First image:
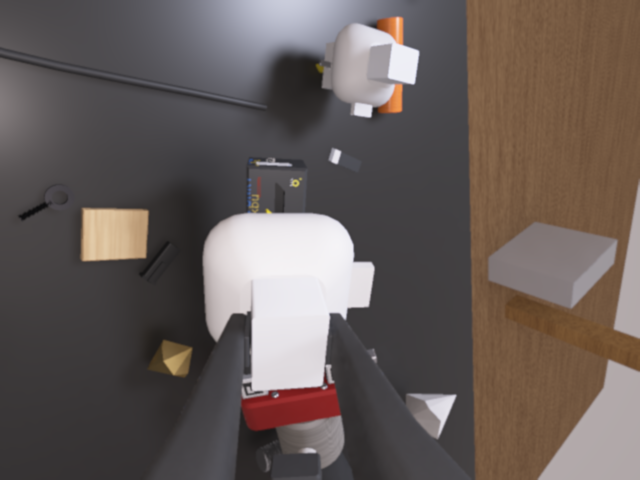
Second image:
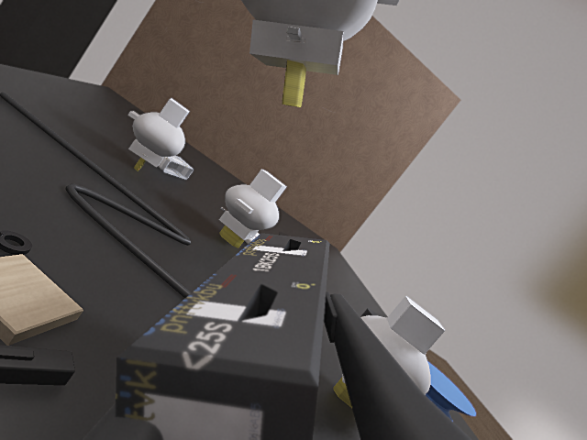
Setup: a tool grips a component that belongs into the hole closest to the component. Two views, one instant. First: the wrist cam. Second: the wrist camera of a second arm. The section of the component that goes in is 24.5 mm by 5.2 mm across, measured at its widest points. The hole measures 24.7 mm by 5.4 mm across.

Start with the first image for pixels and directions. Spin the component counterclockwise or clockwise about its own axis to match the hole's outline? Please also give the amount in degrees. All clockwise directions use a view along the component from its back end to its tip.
1° clockwise

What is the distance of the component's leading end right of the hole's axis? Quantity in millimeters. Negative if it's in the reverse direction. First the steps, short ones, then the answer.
Tip at (271, 234), hole at (279, 204)
Gap along the axis ≈ 53.6 mm
Pushed straight in, it lands at (270, 204)
Its miss has a component of 8.9 px left
Scale that way ≈ 1.82 px/mm
Offset = 8.9 / 1.82 = 4.9 mm
=> -4.9

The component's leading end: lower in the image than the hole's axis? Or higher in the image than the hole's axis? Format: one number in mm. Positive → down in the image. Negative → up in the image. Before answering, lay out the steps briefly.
Tip at (271, 234), hole at (279, 204)
Gap along the axis ≈ 53.6 mm
Pushed straight in, it lands at (270, 204)
Its miss has a component of 0.8 px up in the image
Scale that way ≈ 1.77 px/mm
Offset = 0.8 / 1.77 = 0.5 mm
=> -0.5

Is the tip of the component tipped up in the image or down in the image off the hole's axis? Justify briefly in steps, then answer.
Tip at (271, 234)
50 mm back along its center line: (281, 300)
If it were straight, that would be at (271, 283)
The difference has a component of 18.5 px down in the image
At about 2.83 px/mm, that's 18.5 / 2.83 = 6.5 mm
Its back end leans asin(6.5 / 50) = 7° that way, so its tip points up in the image
=> Up
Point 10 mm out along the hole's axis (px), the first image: (279, 209)
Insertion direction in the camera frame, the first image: [-0.12, -0.32, 0.94]
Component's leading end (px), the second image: (292, 106)
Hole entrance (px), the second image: (292, 245)
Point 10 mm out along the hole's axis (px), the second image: (295, 220)
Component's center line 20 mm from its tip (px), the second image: (300, 49)
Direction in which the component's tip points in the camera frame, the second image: [-0.14, 0.95, 0.27]
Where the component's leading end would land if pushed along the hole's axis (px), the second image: (280, 244)

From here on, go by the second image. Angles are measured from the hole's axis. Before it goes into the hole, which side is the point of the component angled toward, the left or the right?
It's angled toward the left.

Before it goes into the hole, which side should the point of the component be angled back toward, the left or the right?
It should be angled back toward the right.
